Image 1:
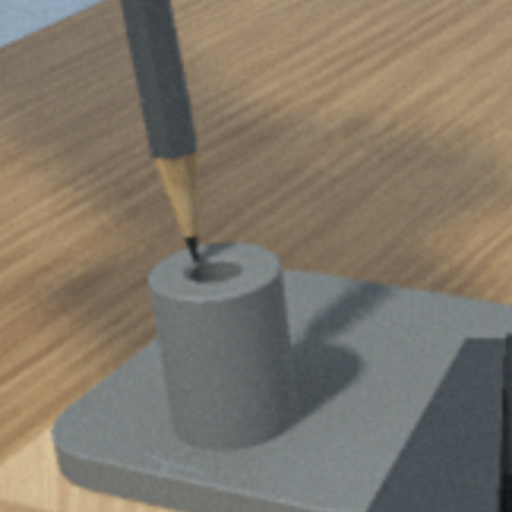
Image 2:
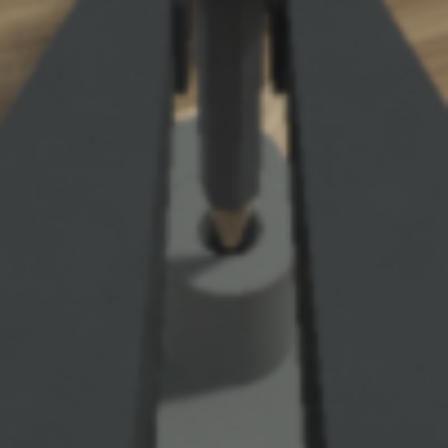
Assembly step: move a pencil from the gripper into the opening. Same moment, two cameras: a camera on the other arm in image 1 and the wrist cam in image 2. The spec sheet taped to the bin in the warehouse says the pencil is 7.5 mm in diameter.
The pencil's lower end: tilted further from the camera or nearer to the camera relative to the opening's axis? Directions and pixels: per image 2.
Further
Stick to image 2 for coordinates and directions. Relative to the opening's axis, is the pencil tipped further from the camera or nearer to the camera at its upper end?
Nearer
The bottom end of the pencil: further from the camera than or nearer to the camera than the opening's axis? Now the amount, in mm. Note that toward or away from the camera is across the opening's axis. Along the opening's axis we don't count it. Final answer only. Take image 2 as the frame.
Nearer, 4 mm
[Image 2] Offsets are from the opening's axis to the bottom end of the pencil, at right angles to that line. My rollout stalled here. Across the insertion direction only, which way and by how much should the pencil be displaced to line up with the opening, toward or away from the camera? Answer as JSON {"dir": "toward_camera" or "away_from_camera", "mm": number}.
{"dir": "away_from_camera", "mm": 4}
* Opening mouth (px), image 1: [214, 269]
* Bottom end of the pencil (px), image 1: [195, 261]
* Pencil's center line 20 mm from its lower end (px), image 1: [171, 134]
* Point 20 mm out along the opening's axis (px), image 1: [196, 144]
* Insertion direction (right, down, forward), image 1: [0.04, 0.87, 0.49]
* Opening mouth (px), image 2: [227, 227]
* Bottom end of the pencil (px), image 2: [230, 254]
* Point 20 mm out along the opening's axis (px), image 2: [227, 139]
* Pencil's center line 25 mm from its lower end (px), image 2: [229, 156]
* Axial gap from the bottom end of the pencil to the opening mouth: 0 mm
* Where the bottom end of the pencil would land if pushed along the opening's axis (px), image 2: [230, 255]
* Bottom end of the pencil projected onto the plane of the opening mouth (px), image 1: [196, 262]
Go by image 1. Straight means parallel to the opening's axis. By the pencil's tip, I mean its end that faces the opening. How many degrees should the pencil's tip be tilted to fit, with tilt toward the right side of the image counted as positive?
-2°
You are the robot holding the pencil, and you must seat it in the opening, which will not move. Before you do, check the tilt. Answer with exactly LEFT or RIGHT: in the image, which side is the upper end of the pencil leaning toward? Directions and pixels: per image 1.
LEFT
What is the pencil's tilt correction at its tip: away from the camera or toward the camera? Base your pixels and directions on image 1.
The tip needs 3° away from the camera.
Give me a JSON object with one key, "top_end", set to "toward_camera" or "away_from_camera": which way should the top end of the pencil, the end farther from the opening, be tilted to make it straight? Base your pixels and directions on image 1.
{"top_end": "toward_camera"}
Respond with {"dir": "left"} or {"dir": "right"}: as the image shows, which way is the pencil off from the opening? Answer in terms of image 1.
{"dir": "left"}
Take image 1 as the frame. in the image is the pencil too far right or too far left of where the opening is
too far left
